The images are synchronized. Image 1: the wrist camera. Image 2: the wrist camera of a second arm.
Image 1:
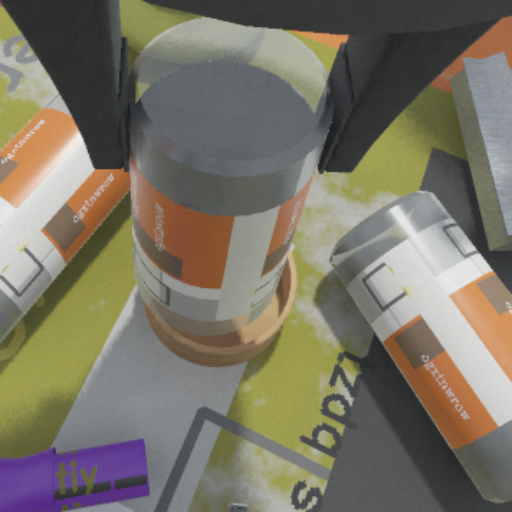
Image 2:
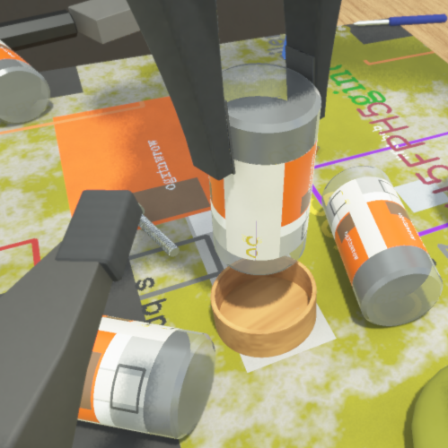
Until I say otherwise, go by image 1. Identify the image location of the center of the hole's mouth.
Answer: (219, 273)
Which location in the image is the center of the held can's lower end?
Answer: (206, 267)
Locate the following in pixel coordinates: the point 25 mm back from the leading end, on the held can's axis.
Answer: (212, 222)
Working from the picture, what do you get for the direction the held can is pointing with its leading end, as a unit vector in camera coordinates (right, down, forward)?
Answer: [-0.06, 0.64, 0.77]
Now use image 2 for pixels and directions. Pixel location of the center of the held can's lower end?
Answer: (260, 241)
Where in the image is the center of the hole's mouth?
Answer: (264, 290)
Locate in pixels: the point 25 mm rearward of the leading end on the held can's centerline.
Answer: (261, 202)
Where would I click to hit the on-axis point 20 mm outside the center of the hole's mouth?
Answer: (261, 260)
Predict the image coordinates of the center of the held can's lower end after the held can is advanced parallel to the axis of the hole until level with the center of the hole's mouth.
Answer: (263, 276)
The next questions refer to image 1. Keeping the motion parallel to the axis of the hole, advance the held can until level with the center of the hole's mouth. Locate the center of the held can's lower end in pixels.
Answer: (201, 292)
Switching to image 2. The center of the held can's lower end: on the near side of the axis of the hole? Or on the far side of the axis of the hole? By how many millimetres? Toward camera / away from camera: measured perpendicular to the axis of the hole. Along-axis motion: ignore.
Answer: 8.2 mm to the far side
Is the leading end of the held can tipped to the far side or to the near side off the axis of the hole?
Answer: far side
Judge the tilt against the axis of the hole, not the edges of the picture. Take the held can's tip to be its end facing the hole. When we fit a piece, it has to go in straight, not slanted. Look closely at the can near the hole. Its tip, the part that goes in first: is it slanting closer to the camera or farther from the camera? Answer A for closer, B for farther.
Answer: B
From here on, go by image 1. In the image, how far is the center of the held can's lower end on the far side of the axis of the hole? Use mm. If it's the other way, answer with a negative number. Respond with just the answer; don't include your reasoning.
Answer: -7.0
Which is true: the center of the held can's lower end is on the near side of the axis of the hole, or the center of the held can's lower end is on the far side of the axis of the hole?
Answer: near side
